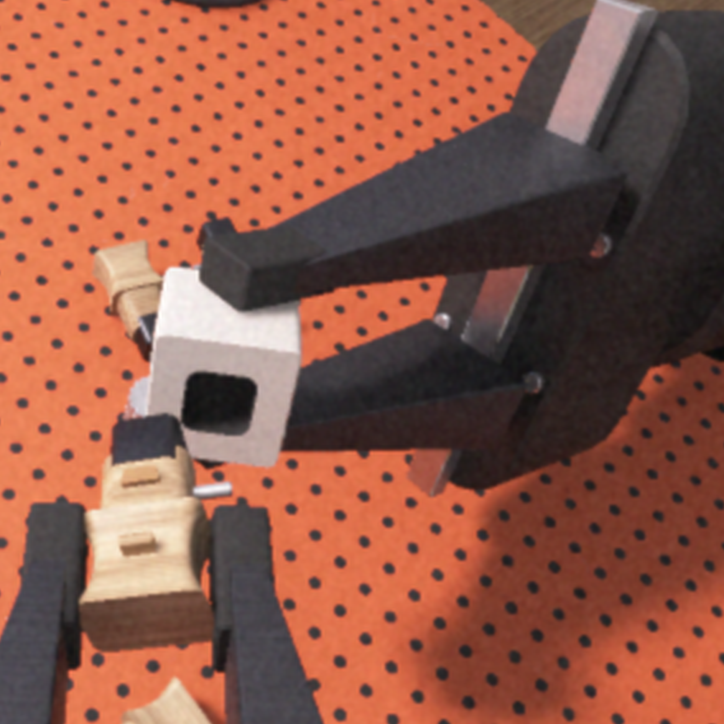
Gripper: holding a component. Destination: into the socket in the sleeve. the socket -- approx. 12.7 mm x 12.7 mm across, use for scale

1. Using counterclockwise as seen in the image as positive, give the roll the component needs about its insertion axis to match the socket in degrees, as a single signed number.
-18

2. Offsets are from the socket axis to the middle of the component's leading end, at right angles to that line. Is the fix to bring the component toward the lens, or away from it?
Toward the lens, 3 mm.

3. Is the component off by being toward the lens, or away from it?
Away from the lens, 3 mm.

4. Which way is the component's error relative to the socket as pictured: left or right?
Left

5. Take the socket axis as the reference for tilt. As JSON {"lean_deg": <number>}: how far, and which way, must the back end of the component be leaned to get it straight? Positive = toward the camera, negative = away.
{"lean_deg": 9}

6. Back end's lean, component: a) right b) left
a

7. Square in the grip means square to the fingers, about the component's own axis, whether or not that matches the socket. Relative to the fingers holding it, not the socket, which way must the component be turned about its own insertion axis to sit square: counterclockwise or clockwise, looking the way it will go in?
Clockwise

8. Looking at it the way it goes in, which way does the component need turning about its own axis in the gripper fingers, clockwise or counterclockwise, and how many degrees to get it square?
13° clockwise

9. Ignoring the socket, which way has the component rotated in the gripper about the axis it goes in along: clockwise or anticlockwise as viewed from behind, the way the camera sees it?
anticlockwise
